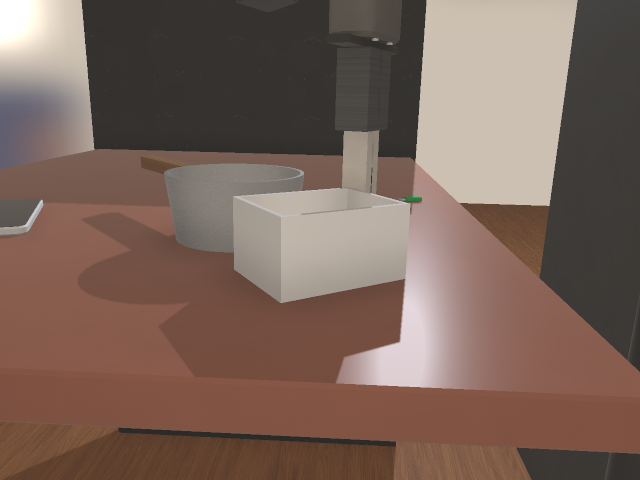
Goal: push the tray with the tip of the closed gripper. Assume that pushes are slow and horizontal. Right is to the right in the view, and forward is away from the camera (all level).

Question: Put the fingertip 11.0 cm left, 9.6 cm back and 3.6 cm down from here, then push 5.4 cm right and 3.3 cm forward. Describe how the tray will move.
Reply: It slides, and turns clockwise by about 25° (seen from above).
